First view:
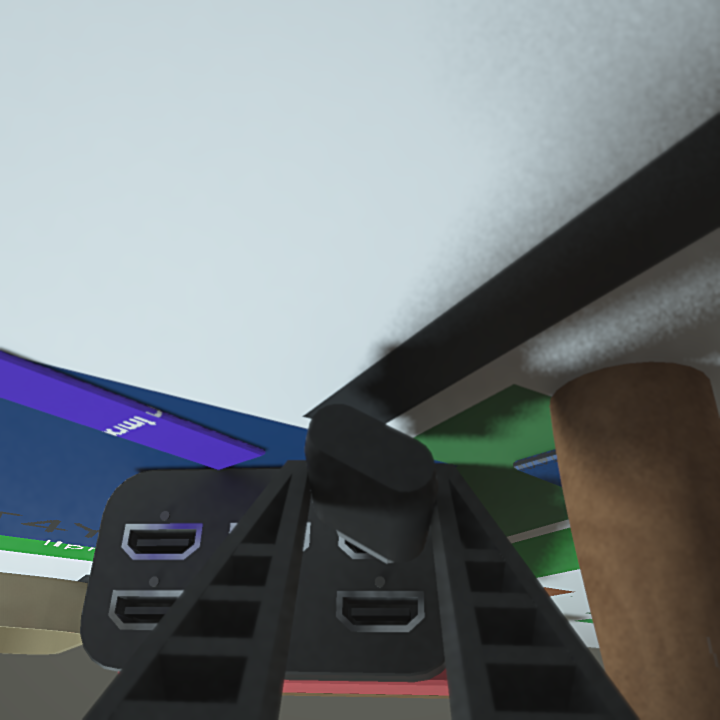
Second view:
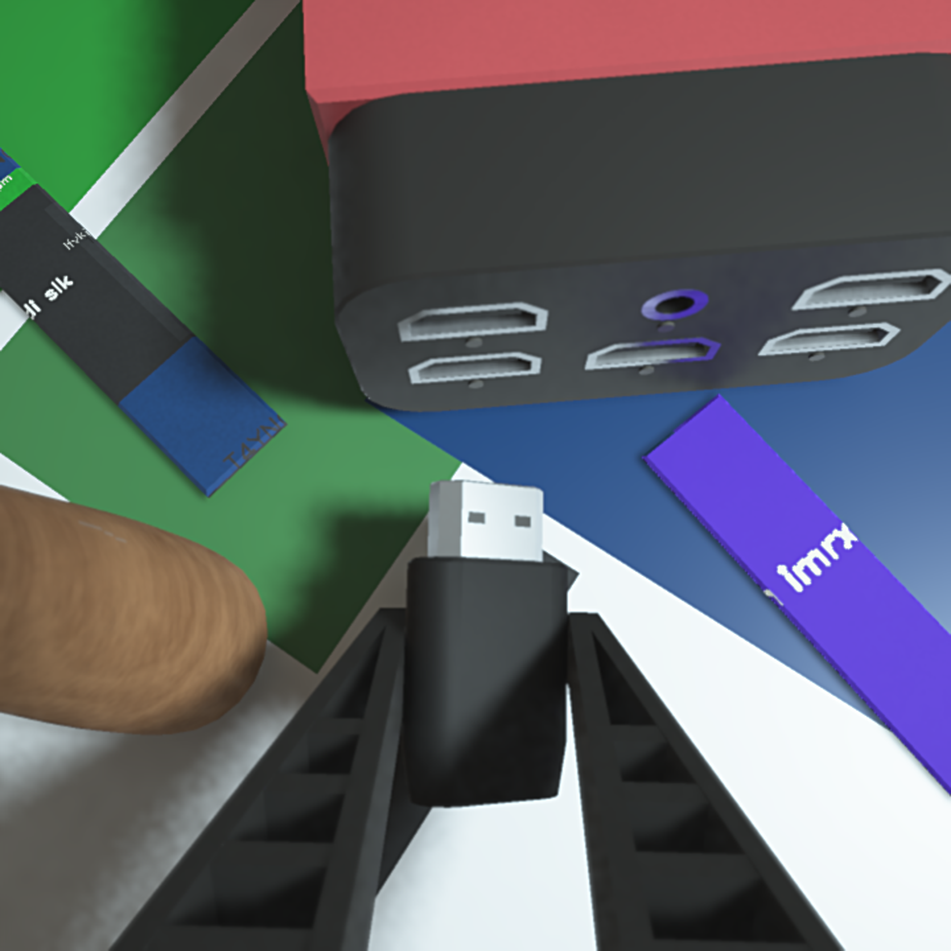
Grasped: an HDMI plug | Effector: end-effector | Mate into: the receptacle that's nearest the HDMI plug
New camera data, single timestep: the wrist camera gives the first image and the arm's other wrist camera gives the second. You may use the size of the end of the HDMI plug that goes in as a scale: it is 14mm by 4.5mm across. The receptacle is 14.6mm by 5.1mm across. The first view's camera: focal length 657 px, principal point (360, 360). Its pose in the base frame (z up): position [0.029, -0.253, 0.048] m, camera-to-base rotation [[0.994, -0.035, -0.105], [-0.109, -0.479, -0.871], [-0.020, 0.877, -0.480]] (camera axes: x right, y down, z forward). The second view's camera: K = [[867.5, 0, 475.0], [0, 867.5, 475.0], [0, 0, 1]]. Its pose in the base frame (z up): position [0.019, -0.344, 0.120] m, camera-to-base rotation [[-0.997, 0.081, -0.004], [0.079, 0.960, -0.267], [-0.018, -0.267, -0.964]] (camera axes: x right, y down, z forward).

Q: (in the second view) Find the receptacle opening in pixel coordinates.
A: (475, 367)
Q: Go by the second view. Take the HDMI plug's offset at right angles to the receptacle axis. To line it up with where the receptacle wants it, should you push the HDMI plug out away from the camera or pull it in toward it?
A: Push out
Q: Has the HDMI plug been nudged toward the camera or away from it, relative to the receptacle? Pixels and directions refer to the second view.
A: Toward it
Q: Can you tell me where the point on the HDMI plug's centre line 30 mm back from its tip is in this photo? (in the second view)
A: (486, 746)
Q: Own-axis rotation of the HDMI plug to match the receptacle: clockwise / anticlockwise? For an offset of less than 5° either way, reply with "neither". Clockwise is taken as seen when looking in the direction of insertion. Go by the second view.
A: anticlockwise
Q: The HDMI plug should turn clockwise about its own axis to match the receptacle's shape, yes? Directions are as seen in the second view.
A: no
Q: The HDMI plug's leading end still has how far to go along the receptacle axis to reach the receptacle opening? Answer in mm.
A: 16.8 mm
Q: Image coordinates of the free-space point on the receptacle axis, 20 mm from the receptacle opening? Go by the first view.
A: (370, 512)
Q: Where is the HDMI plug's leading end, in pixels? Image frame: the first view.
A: (368, 539)
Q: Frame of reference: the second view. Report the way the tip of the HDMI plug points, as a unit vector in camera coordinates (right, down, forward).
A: [0.02, -0.99, 0.16]
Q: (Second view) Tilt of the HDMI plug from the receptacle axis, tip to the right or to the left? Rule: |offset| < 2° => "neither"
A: right
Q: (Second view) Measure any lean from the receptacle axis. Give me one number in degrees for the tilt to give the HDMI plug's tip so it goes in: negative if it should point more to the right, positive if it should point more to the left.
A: +6°
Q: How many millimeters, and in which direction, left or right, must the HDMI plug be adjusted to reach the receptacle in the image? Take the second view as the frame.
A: 0.7 mm, left
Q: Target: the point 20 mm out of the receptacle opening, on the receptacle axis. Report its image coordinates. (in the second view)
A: (487, 518)
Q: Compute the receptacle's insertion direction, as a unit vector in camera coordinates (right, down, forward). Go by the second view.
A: [-0.08, -0.96, 0.27]
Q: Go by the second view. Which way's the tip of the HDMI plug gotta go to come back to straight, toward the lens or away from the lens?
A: Away
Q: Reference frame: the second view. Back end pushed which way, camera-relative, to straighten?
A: Toward the camera.
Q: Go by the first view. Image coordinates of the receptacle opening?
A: (380, 540)
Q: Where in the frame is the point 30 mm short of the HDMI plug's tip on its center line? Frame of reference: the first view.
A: (370, 463)
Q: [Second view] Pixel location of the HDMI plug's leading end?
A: (491, 485)
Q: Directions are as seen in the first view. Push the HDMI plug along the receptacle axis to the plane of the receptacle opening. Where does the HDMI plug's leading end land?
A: (376, 559)
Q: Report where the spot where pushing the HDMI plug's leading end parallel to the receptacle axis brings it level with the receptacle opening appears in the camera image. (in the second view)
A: (479, 354)
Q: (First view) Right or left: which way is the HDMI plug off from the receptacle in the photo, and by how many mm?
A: Left, 0.8 mm
